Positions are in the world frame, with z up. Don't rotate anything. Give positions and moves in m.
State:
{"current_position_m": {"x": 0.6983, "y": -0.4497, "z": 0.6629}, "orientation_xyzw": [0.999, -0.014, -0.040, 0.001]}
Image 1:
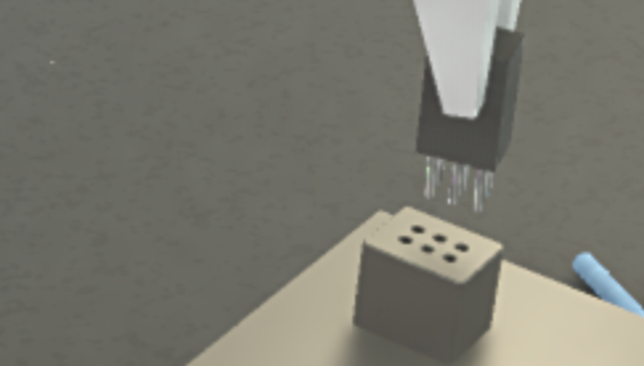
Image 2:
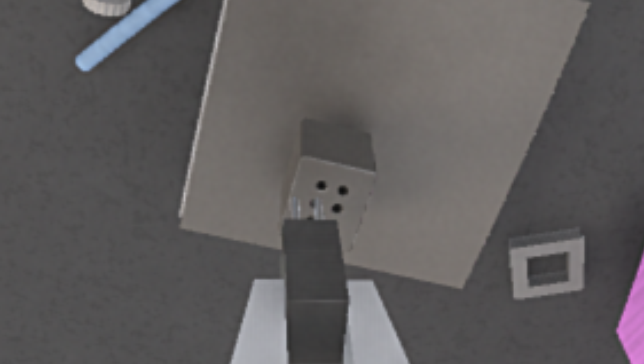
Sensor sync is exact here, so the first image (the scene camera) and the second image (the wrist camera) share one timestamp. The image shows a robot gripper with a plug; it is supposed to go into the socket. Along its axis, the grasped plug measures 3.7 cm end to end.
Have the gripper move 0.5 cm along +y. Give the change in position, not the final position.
{"x": 0.0000, "y": 0.0050, "z": 0.0000}
